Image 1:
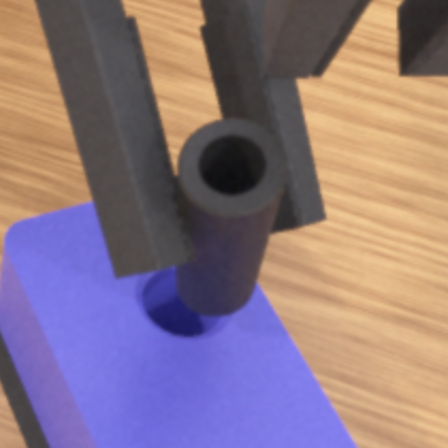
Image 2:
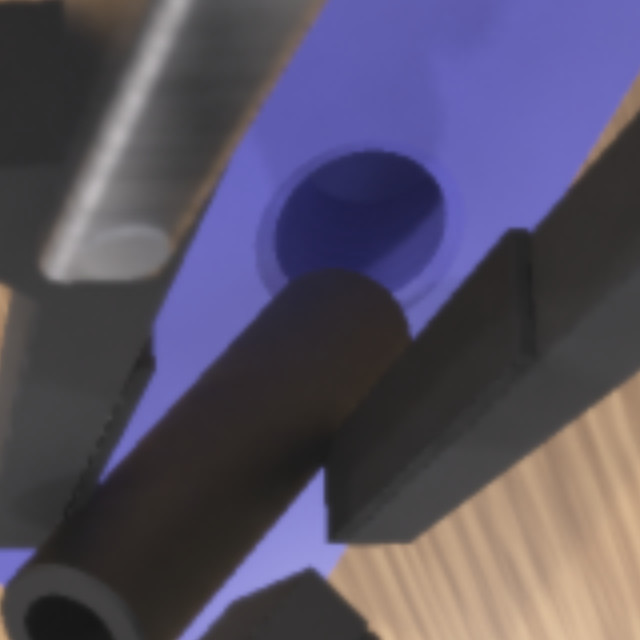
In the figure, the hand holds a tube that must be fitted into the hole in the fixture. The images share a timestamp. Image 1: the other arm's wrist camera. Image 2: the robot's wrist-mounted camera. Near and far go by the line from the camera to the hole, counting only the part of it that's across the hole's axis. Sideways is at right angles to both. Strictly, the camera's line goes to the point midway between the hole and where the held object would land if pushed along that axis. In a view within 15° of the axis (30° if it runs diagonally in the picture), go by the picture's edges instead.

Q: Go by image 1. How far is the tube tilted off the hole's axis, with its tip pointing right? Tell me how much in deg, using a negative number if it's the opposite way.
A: 5
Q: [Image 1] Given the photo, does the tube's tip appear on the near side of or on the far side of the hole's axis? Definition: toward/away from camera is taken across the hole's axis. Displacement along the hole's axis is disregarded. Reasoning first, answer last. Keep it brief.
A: Image 1: tip at (215, 278), hole at (184, 296)
Image 2: tip at (335, 338), hole at (356, 238)
Let g be the gap along the axis, d the offset away from image 1's camera, and s the offset to the right in image 1
s ≈ 3.6 mm
In image 1 it looks 4.9 mm out along the axis: 0.58 g + 0.81 d - 0.01 s = 4.9
In image 2 it looks 8.7 mm out along the axis: 0.42 g - 0.41 d + 0.81 s = 8.7
Solving: g = 11.6 mm, d = -2.2 mm
Final answer: near side
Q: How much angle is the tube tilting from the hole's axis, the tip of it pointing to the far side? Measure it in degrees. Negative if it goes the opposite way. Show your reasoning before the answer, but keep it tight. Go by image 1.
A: Tip at (215, 278)
30 mm back along its center line: (224, 214)
If it were straight, that would be at (266, 167)
The difference has a component of 51.3 px to the near side
At about 5.13 px/mm, that's 51.3 / 5.13 = 10.0 mm
Its rear end leans asin(10.0 / 30) = 19° that way, so its tip points to the far side
Final answer: 19
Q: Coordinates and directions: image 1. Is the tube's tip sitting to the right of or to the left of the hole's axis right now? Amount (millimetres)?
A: right, 3.6 mm
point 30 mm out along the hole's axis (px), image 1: (227, 196)
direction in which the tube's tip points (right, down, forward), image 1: [0.17, 0.29, 0.94]
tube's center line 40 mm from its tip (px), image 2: (115, 585)
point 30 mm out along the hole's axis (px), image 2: (328, 399)
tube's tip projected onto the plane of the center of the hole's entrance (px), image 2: (345, 280)
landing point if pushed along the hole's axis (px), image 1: (199, 313)
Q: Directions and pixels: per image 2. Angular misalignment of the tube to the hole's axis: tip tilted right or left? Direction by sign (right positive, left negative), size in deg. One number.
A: 20
